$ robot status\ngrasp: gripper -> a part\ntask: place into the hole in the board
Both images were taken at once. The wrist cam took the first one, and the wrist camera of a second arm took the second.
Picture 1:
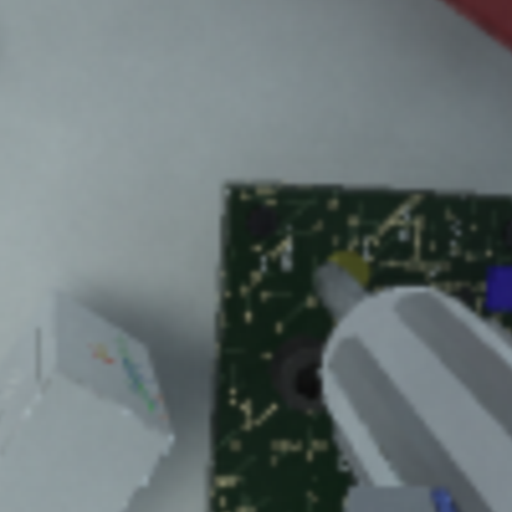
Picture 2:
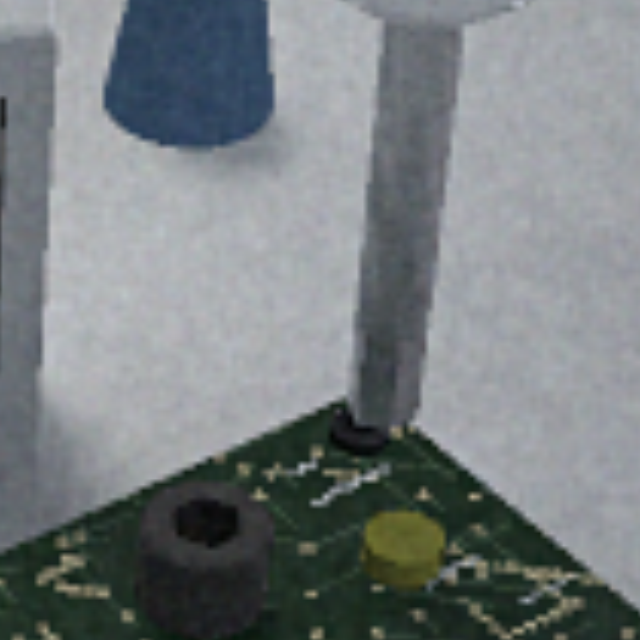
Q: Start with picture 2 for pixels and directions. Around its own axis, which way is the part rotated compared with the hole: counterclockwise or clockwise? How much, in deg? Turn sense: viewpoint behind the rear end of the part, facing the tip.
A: Hard to tell from this view: somewhere between 21 degrees clockwise and 9 degrees counterclockwise. I'd look again from closer, or from another side.
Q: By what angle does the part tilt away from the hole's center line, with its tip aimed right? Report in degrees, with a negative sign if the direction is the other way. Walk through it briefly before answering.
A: Tip at (382,411)
30 mm back along its center line: (413,118)
If it were straight, that would be at (428,118)
The difference has a component of 15.0 px left
At about 13.15 px/mm, that's 15.0 / 13.15 = 1.1 mm
Its rear end leans asin(1.1 / 30) = 2° that way, so its tip points right
=> 2
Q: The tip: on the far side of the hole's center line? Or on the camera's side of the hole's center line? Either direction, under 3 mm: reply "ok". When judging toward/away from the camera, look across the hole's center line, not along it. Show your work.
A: Picture 2: tip at (382,411), hole at (207,521)
Picture 1: tip at (330,280), hole at (312,381)
Let g be the gap along the axis, d the offset away from picture 2's camera, and s the offset to the right in picture 2
s ≈ 13.2 mm
In picture 2 it looks 10.8 mm out along the axis: 0.74 g + 0.67 d - 0.02 s = 10.8
In picture 1 it looks -11.0 mm out along the axis: 0.35 g - 0.93 d - 0.12 s = -11.0
Solving: g = 4.3 mm, d = 11.7 mm
=> Far side
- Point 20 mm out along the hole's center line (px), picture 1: (340,419)
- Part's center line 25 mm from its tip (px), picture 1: (366,323)
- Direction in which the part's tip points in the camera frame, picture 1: [-0.14, -0.37, 0.92]
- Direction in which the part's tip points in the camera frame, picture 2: [0.08, 0.73, 0.68]
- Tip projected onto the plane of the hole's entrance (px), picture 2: (376,450)
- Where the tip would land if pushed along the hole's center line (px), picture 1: (324,274)
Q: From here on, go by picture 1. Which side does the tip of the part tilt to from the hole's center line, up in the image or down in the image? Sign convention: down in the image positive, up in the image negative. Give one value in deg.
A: -2
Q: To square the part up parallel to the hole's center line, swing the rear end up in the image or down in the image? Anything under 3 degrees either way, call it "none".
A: none
